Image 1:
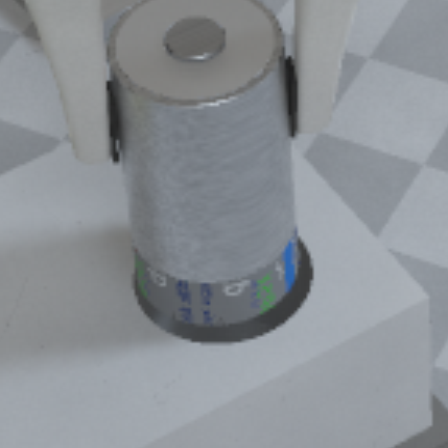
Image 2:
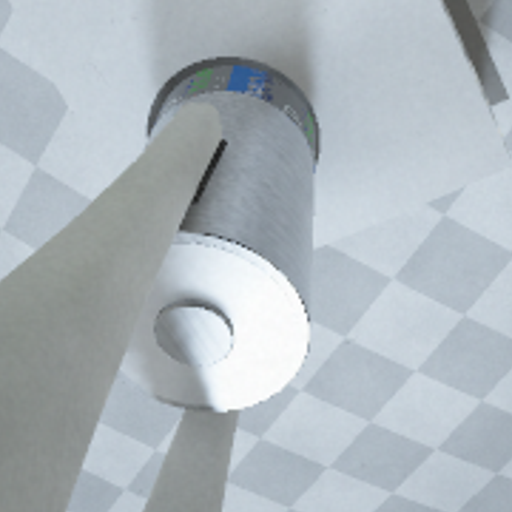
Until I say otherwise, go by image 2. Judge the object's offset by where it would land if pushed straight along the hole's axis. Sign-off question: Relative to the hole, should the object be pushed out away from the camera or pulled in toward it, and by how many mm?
Out away from the camera, 1 mm
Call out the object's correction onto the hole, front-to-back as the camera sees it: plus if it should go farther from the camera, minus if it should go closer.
+1 mm
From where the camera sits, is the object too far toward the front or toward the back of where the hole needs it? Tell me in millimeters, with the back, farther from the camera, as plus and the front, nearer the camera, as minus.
-1 mm
